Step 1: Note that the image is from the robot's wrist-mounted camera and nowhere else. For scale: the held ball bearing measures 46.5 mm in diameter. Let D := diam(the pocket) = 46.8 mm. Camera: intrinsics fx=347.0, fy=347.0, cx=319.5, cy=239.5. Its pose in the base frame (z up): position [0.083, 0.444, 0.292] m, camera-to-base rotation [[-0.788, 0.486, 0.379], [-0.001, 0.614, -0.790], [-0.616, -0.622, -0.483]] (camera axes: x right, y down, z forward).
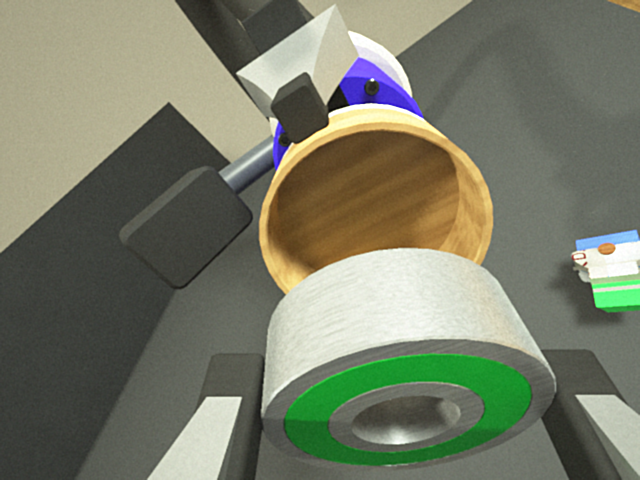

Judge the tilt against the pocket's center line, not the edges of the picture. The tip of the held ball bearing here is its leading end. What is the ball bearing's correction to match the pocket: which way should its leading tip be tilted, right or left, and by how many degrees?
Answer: Right, 2.0 degrees
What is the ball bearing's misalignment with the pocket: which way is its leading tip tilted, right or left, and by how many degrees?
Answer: Left, 2.0 degrees
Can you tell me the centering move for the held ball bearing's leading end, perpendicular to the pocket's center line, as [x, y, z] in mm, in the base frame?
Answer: [-6.7, -2.1, 11.4]
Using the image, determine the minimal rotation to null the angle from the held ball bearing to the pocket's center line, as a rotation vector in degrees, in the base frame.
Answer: [11, 0, 3]
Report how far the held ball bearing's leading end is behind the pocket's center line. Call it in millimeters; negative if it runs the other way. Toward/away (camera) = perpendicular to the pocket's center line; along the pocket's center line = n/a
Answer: 13.3
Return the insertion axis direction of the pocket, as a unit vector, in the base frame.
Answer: [0.07, -0.99, -0.14]
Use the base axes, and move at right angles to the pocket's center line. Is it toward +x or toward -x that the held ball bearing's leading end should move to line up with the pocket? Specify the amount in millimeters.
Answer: 6.7 mm -x
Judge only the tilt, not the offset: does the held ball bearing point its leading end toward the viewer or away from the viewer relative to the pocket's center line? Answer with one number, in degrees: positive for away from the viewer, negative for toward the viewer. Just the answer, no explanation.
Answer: -11.2
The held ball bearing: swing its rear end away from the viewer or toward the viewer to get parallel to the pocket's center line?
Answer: Toward
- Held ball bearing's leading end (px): (385, 336)
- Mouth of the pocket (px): (373, 240)
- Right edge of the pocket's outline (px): (484, 219)
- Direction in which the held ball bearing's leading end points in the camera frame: [-0.05, -0.63, 0.77]
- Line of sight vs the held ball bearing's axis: 56.3°
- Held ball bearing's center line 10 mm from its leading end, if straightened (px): (393, 378)
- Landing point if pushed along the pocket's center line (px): (377, 289)
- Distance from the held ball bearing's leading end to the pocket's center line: 13.4 mm
